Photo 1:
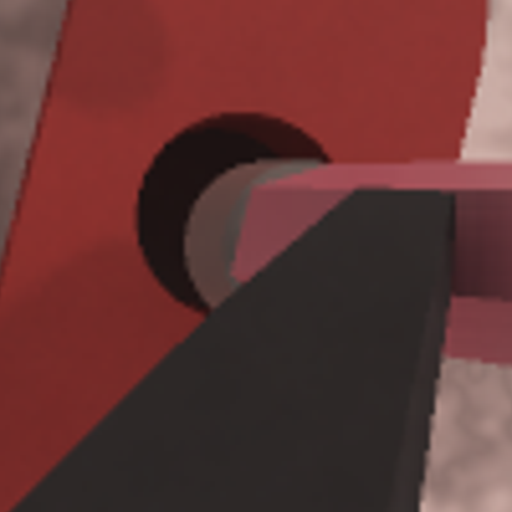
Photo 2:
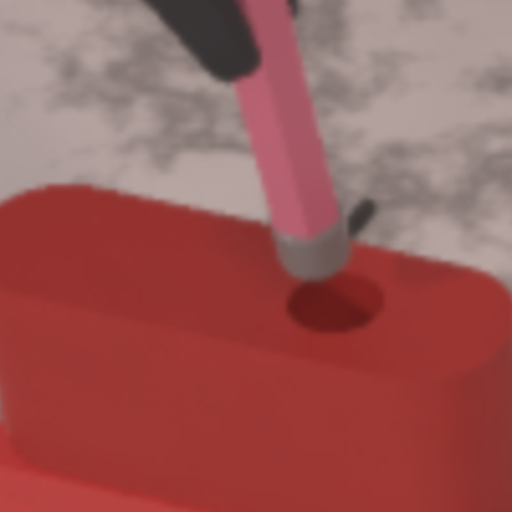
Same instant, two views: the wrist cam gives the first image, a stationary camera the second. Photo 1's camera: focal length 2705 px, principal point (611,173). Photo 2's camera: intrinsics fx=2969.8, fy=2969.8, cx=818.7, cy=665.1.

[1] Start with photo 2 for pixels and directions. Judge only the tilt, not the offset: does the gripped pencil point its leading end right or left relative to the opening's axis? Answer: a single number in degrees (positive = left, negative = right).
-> -5

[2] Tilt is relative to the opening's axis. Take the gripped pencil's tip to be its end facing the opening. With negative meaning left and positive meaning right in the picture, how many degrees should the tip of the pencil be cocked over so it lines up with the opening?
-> -5°

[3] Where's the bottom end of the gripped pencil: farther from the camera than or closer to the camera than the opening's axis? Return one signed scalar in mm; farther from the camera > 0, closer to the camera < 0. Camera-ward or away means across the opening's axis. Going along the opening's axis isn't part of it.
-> 0.0

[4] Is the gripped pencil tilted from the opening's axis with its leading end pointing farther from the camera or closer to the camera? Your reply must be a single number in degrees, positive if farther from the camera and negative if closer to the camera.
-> 14

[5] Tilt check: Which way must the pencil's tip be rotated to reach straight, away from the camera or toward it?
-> The tip must be rotated 14° toward the camera.
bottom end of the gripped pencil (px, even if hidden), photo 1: (259,244)
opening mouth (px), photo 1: (242,216)
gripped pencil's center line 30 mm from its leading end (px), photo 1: (438,256)
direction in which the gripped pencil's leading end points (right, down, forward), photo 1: [-0.43, 0.00, 0.90]
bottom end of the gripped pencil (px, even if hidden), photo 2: (316,255)
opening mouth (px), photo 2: (335,302)
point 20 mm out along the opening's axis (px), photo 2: (321,189)
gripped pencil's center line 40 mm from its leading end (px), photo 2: (265,63)
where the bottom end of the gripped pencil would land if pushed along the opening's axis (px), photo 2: (323,304)
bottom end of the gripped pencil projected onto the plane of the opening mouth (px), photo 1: (250,243)

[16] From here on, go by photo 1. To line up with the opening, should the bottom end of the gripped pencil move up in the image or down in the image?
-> up

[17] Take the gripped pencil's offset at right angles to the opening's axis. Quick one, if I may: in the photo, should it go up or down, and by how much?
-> Up, 1.7 mm

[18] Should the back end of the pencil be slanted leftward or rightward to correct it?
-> It should be slanted leftward.
